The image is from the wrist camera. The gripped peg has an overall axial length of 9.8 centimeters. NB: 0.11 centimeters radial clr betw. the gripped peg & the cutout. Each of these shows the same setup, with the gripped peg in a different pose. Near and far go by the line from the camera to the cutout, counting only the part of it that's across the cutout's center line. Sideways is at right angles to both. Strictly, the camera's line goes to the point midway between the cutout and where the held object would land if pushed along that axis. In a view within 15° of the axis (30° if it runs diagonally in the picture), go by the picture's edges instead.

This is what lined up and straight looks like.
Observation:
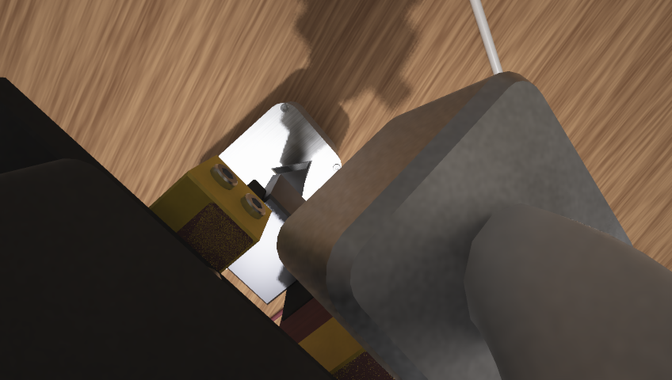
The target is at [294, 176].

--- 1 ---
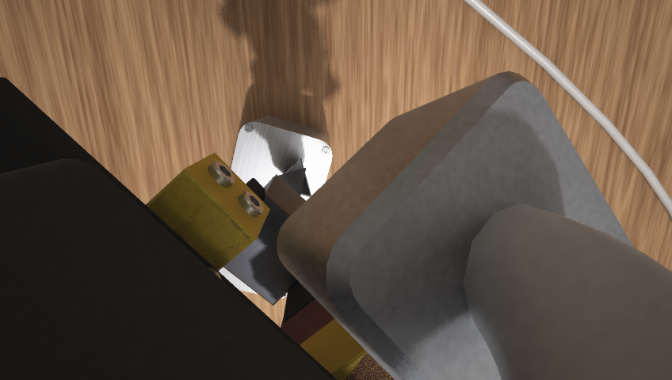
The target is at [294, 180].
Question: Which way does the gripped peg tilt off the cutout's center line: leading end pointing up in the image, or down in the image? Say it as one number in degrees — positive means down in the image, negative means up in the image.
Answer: 0

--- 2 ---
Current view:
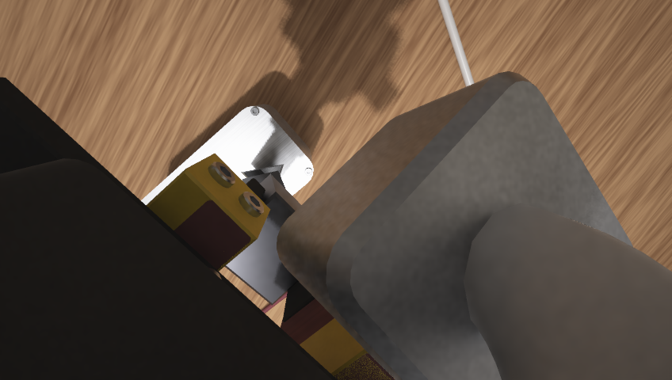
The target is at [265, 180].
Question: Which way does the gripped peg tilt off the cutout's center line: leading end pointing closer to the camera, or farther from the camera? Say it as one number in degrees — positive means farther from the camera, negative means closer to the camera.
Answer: 4

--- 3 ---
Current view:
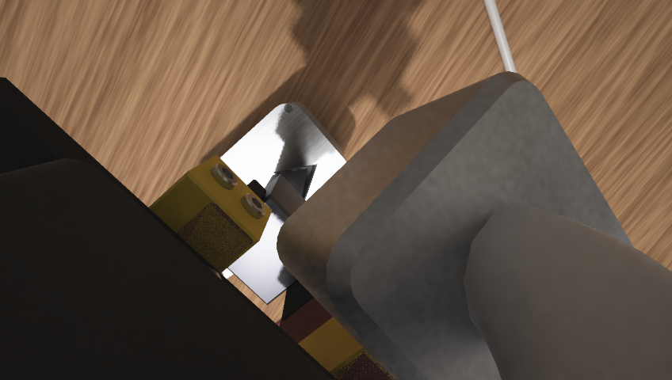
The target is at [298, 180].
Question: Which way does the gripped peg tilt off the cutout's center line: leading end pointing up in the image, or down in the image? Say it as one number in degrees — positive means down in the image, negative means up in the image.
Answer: 0

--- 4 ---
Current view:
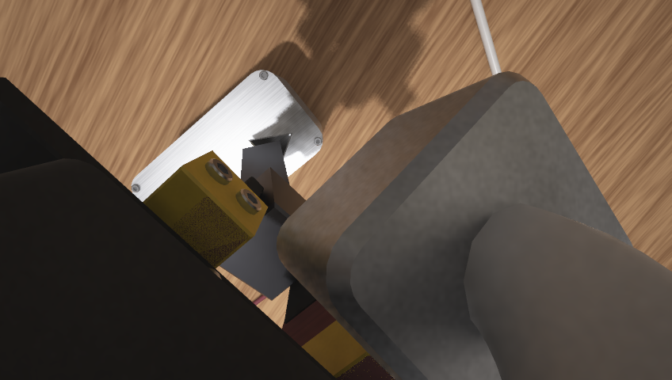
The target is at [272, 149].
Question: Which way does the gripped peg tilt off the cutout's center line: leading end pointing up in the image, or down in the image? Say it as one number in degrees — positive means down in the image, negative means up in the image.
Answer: -11

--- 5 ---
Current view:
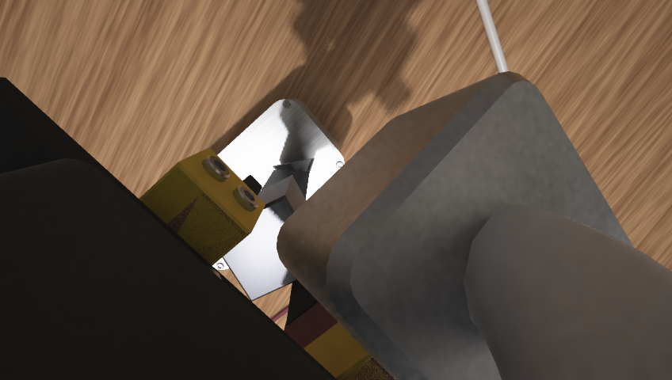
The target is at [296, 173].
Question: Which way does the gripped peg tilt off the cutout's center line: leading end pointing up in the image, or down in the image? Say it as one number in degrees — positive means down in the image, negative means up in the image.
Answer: 0

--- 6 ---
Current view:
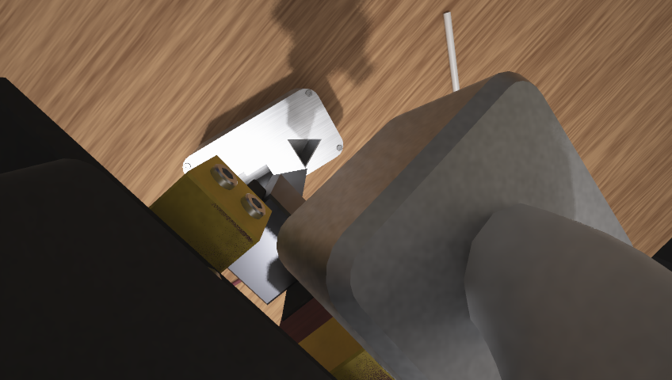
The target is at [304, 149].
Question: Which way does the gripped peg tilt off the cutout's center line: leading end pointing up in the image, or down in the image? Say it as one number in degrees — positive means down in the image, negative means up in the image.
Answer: 1
